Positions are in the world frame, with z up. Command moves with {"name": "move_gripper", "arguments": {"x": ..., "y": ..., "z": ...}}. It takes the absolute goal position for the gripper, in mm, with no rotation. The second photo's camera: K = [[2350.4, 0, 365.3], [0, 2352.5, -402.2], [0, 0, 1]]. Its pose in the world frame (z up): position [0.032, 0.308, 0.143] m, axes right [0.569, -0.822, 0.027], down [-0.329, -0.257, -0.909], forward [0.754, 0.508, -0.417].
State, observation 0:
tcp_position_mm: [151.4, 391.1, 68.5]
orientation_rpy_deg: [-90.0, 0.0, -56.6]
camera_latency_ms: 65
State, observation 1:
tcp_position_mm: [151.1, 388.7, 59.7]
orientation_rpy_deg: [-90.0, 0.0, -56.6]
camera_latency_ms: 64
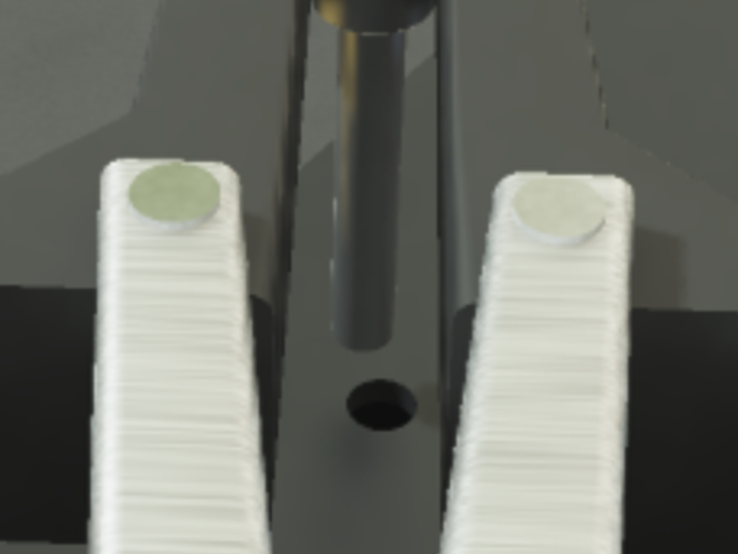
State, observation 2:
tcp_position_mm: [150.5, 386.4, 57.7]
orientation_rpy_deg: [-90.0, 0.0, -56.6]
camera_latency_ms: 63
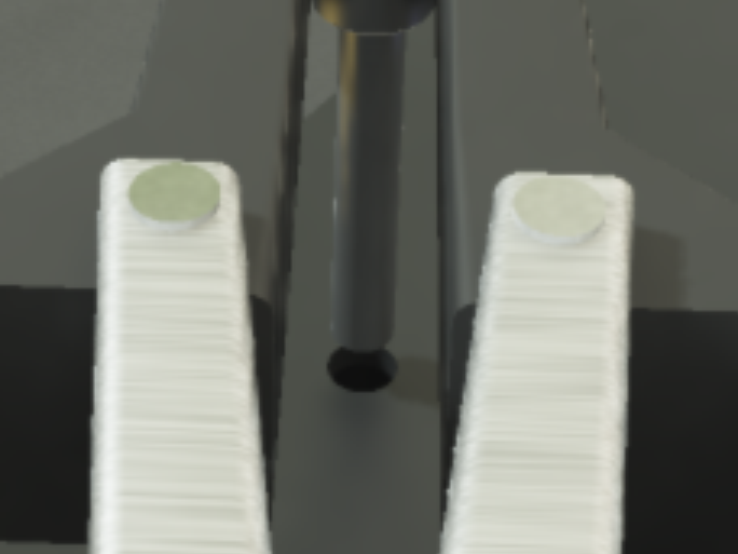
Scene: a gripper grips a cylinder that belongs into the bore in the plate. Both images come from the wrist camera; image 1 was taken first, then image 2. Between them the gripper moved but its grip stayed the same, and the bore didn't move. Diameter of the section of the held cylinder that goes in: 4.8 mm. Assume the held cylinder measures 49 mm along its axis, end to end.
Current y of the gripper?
386.4
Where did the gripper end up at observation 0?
[151.4, 391.1, 68.5]
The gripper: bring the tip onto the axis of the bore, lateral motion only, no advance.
{"name": "move_gripper", "arguments": {"x": 150.6, "y": 386.3, "z": 57.7}}
